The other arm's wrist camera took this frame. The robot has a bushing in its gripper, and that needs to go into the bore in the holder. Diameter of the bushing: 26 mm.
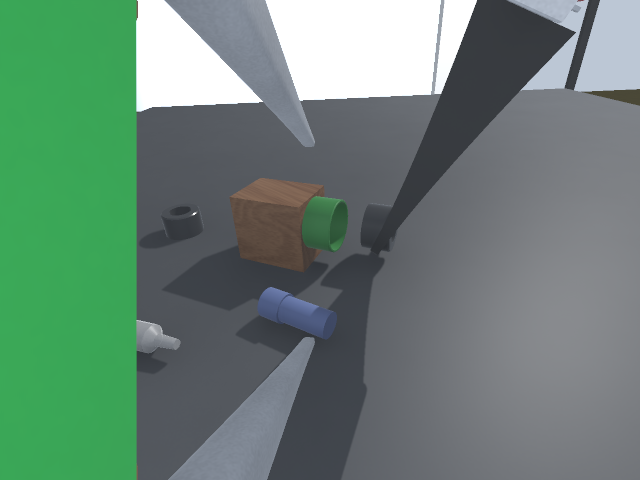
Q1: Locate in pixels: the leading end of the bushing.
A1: (367, 225)

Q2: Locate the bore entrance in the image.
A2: (339, 226)

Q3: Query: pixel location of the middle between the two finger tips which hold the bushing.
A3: (383, 237)

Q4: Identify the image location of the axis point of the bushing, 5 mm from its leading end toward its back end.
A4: (375, 226)

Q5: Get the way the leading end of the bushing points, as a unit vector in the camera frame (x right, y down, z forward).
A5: [-0.92, -0.18, 0.35]

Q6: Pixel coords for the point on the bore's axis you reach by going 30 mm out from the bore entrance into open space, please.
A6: (392, 235)

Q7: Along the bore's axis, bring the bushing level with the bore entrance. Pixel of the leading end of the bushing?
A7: (348, 222)

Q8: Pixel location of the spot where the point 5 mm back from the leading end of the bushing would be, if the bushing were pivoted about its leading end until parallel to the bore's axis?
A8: (375, 226)

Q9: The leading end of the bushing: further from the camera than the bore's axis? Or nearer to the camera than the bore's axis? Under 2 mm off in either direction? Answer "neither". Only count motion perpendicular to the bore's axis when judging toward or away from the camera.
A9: further

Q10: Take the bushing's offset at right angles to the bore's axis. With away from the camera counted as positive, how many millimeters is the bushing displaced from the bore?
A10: 15.0 mm

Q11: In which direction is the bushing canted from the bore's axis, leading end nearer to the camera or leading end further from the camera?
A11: nearer

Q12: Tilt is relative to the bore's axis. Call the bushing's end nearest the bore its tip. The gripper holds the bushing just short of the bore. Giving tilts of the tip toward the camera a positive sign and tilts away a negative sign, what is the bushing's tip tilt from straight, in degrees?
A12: +2°
